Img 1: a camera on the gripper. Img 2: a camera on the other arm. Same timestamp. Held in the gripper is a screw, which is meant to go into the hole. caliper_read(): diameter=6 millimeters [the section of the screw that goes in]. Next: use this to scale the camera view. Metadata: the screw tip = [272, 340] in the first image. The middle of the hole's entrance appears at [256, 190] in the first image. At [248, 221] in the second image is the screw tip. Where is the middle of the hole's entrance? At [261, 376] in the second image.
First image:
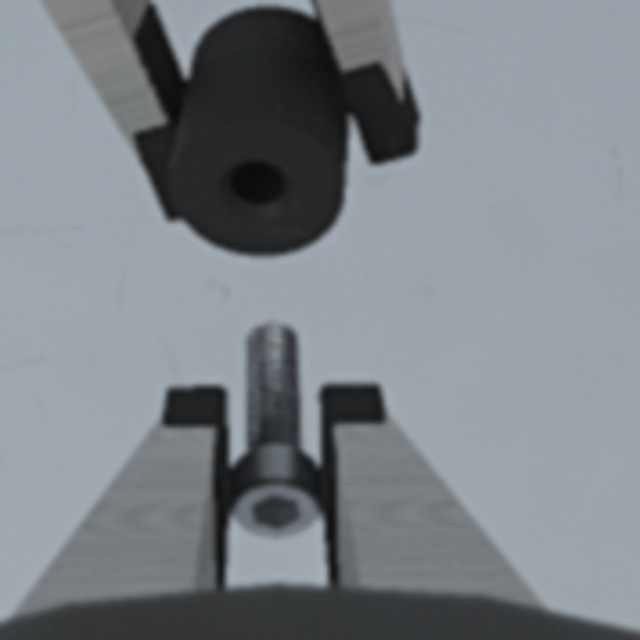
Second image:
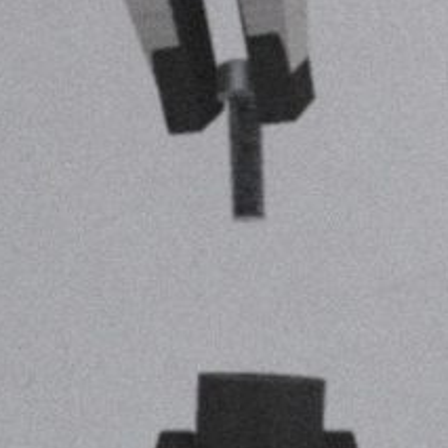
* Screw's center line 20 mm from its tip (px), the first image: [275, 475]
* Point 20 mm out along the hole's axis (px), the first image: [242, 302]
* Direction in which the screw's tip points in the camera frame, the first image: [0.00, -0.71, 0.71]
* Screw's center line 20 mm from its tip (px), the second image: [244, 96]
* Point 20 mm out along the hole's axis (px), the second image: [267, 253]
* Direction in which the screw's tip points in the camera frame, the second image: [0.03, 1.00, 0.08]
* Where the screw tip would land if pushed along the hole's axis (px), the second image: [241, 375]
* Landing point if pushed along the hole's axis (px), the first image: [288, 195]
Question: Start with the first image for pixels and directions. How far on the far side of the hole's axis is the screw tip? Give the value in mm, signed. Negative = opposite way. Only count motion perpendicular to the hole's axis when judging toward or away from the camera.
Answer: 0.1
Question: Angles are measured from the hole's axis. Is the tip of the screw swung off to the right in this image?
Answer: No.
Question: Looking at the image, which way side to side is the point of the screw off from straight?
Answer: Left
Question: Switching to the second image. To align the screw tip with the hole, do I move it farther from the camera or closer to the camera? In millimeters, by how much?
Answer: Closer, 1.8 mm
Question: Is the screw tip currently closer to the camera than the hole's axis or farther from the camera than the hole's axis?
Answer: Farther
